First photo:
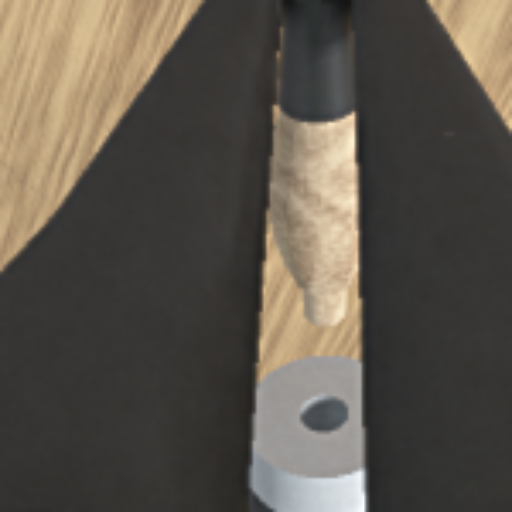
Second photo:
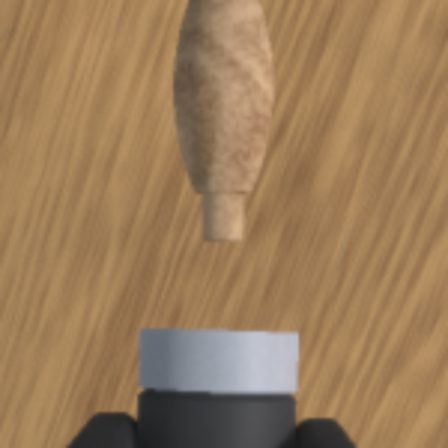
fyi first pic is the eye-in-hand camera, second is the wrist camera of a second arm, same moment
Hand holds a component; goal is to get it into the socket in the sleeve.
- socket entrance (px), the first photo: (324, 413)
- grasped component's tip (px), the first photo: (324, 311)
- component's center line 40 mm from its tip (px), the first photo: (317, 19)
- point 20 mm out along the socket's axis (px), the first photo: (325, 278)
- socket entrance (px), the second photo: (219, 331)
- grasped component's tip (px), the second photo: (222, 241)
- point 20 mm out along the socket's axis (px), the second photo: (225, 159)
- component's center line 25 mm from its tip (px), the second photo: (224, 30)
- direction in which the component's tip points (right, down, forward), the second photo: [-0.01, 1.00, 0.08]
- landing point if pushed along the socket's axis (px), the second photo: (219, 331)
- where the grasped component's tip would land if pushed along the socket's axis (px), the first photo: (324, 382)
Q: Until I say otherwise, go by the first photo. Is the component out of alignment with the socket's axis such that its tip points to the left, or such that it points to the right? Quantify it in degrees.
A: right, 1 deg
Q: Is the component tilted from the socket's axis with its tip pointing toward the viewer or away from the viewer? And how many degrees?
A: away, 2 deg
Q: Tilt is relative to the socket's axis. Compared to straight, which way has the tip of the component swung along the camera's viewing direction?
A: Away from the camera
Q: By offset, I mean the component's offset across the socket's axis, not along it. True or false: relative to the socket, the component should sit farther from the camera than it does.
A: False
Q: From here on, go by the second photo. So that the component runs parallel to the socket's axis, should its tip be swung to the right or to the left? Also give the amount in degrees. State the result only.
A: left, 1 deg
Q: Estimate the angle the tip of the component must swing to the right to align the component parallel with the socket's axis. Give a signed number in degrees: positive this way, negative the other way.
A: -1
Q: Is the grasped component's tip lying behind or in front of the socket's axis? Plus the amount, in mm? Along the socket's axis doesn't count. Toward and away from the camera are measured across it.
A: behind, 4.9 mm
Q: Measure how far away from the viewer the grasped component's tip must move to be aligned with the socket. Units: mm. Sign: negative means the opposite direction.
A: -4.9
